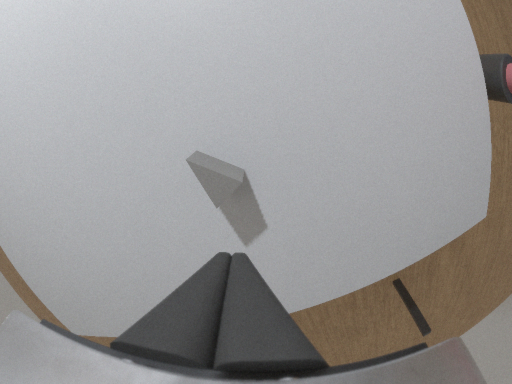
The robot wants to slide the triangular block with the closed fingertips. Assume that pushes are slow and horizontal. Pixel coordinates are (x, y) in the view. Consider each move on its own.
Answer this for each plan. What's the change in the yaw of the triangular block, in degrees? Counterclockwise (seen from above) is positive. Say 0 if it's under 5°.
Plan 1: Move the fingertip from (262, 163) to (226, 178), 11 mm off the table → -48
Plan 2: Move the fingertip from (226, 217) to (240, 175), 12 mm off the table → 41
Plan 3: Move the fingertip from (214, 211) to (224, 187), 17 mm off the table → 27
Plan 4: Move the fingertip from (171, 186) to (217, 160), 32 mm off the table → -62
